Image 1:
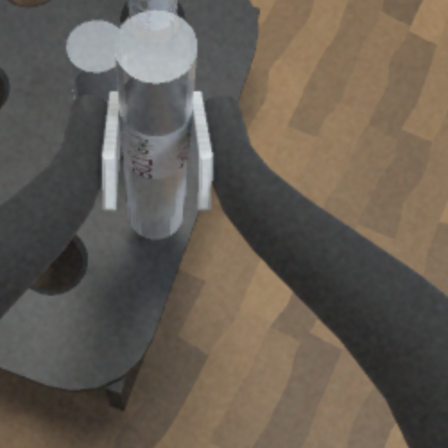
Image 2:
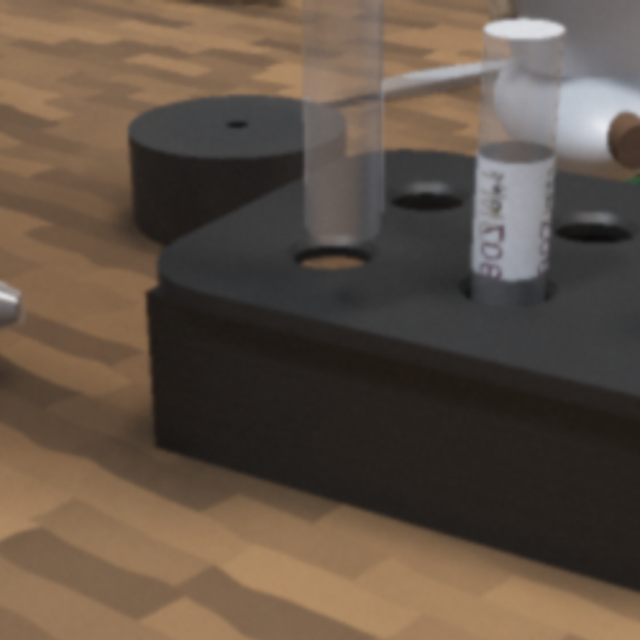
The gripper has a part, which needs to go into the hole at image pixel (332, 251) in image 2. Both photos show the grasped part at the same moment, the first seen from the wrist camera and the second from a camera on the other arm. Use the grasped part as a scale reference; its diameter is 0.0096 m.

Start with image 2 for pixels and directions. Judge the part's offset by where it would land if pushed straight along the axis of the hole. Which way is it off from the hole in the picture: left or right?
Right
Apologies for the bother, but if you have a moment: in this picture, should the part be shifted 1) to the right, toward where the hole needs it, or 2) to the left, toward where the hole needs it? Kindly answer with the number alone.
2
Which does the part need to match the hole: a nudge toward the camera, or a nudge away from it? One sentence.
It needs a nudge away from the camera.
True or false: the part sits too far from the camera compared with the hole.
False
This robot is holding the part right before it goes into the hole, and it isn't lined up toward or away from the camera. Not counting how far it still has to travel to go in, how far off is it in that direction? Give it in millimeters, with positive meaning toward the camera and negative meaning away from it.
+19 mm
